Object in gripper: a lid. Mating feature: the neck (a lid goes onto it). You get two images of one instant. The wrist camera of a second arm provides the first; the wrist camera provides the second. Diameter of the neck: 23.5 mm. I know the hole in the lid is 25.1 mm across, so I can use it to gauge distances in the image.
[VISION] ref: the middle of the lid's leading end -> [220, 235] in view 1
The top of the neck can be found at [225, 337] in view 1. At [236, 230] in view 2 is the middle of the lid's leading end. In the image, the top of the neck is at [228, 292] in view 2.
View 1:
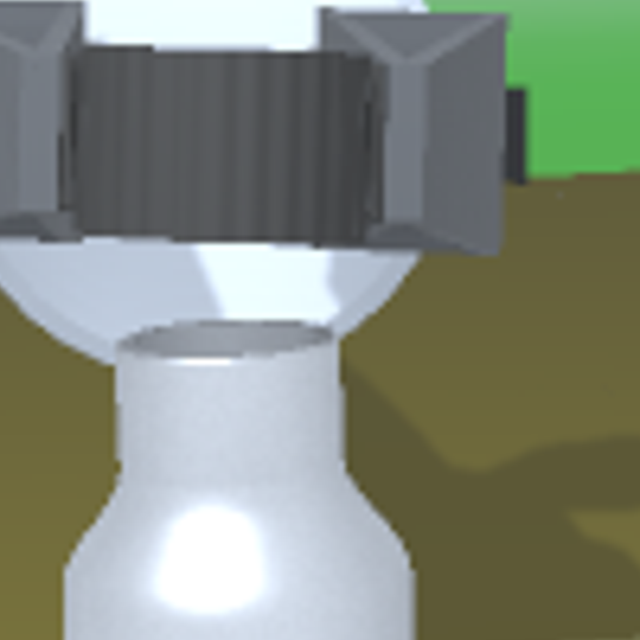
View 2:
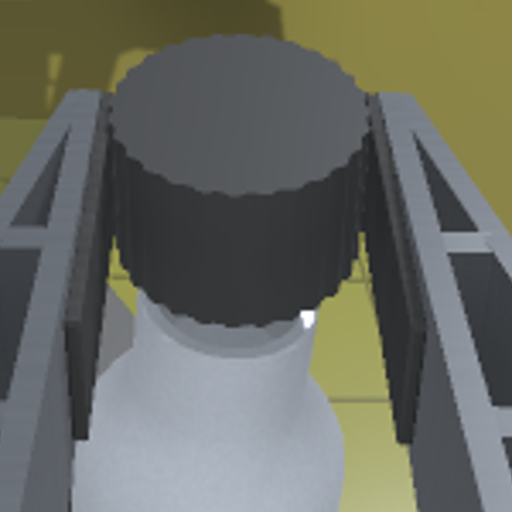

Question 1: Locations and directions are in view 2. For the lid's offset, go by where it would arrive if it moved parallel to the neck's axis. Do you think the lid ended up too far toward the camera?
Yes

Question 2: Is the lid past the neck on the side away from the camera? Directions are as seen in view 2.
No

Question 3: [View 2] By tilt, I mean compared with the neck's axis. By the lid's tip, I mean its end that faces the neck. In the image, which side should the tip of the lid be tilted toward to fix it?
Left

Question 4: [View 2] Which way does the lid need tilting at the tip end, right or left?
Left

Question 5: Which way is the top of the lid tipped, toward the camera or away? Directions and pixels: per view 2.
toward

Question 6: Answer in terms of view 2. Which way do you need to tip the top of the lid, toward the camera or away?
away

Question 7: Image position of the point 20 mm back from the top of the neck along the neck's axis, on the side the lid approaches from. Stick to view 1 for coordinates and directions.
[215, 146]

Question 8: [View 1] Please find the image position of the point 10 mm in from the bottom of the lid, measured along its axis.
[222, 139]

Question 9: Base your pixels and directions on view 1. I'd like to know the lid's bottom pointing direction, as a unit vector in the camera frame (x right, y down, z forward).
[-0.02, 0.99, 0.12]

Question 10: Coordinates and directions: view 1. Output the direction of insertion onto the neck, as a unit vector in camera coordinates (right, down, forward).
[0.08, 0.98, 0.20]

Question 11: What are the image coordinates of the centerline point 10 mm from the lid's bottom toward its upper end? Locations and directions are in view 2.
[237, 167]

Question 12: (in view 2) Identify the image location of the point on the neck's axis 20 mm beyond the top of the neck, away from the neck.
[244, 162]

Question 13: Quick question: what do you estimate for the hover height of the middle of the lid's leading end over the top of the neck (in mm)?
11

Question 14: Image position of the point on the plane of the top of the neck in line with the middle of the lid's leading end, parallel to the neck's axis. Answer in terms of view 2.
[228, 297]

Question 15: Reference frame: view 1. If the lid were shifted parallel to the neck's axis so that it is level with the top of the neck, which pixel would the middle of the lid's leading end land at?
[225, 336]
